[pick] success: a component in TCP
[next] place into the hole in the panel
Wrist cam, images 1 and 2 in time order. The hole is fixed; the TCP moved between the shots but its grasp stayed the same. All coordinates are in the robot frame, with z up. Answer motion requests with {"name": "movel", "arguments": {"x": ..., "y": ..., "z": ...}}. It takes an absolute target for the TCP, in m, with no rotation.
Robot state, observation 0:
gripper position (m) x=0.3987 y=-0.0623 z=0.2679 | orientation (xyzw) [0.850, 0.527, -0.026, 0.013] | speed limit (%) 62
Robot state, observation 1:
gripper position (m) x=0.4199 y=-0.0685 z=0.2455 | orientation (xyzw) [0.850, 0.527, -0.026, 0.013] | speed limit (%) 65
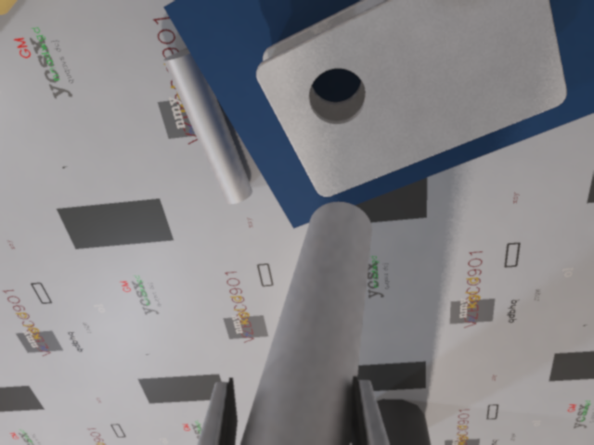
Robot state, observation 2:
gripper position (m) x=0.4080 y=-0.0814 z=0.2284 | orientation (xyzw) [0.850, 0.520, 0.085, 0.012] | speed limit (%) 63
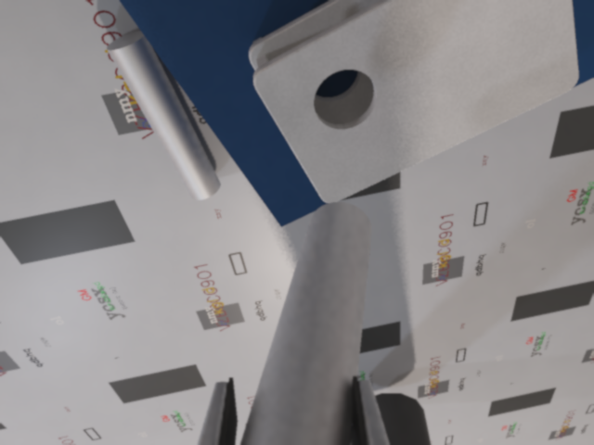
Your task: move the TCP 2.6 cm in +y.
{"name": "movel", "arguments": {"x": 0.4080, "y": -0.0554, "z": 0.2284}}
